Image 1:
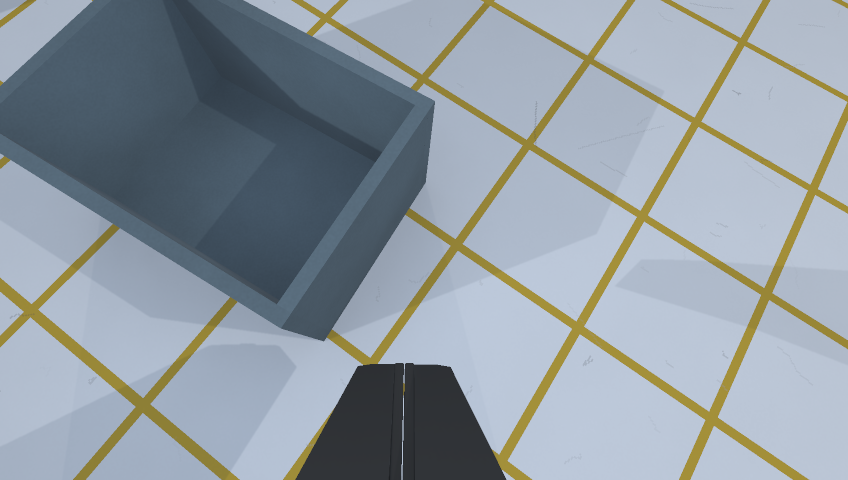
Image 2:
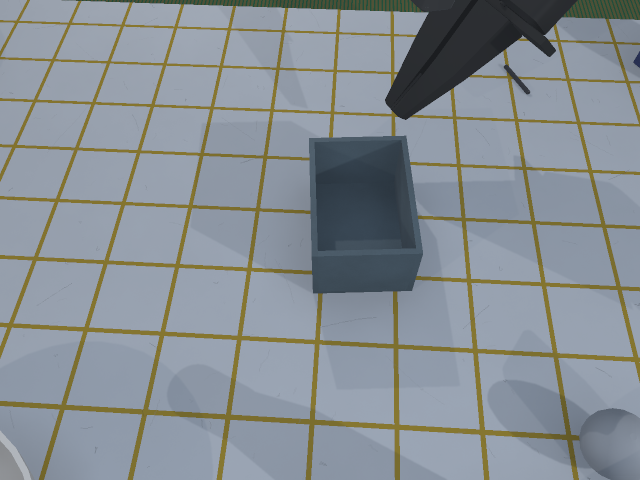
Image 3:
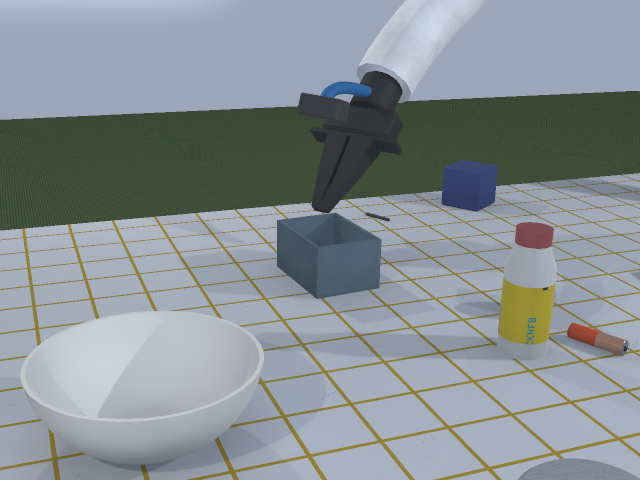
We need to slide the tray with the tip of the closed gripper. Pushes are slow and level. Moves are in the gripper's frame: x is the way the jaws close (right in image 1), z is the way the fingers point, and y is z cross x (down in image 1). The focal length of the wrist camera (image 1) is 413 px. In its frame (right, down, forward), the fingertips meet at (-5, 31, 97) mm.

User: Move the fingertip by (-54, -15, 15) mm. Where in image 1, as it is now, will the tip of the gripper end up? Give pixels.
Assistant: (185, 281)

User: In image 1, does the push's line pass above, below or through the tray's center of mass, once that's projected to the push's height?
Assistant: Below it

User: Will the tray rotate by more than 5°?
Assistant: Yes

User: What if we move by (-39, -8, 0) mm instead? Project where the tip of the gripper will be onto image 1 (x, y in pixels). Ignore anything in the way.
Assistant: (228, 346)

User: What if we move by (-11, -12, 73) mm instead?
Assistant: (377, 199)

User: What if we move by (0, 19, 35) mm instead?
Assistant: (405, 332)

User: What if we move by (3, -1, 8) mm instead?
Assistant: (418, 346)

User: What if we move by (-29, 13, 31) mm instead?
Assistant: (312, 327)

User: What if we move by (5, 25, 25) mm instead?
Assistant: (418, 369)
